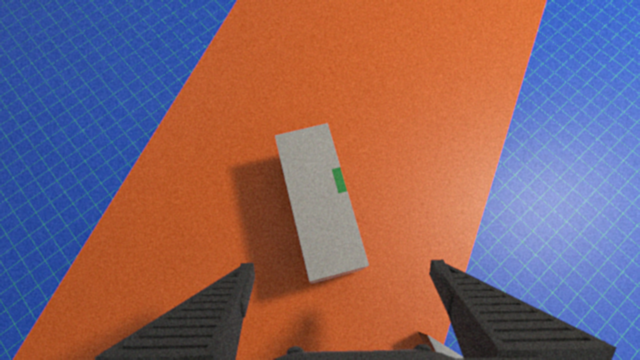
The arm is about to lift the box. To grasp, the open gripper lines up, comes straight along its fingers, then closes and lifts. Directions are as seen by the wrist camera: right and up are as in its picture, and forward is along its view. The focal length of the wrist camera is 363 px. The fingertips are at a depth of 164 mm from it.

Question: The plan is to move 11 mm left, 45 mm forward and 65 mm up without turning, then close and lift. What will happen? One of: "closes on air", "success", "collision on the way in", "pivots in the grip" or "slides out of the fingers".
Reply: closes on air

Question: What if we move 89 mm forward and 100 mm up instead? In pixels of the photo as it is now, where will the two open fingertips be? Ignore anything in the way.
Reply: [277, 94] and [390, 92]

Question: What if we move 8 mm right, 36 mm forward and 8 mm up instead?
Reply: [281, 238] and [424, 236]
